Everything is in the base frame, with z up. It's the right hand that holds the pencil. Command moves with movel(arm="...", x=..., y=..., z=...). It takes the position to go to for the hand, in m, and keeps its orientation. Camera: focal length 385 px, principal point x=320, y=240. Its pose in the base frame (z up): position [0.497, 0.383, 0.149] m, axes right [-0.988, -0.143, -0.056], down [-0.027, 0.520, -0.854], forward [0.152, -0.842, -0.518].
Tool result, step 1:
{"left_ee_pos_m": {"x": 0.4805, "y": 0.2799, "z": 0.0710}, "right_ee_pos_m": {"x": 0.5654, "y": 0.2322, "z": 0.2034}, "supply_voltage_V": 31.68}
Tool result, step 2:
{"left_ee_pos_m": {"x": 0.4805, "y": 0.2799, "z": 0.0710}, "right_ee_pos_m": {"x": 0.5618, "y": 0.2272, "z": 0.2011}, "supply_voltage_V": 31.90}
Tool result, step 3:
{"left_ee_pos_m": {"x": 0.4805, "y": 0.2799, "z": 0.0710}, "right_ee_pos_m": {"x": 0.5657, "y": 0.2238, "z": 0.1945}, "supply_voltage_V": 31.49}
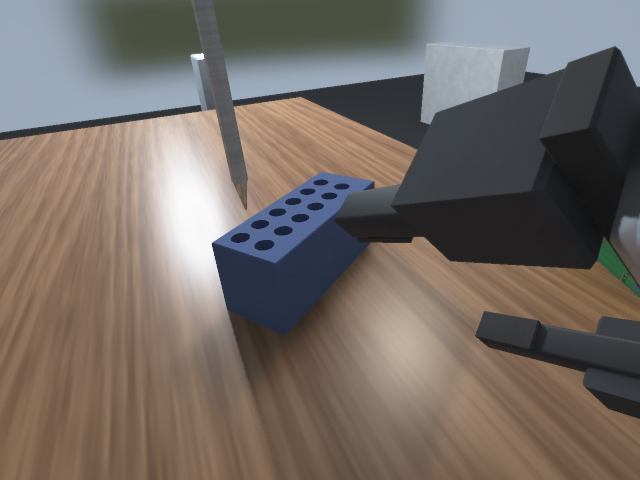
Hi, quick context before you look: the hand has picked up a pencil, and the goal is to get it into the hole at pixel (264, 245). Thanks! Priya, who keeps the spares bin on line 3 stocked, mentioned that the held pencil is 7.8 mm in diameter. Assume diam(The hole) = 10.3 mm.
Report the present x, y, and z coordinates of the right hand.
{"x": 0.5657, "y": 0.2238, "z": 0.1945}
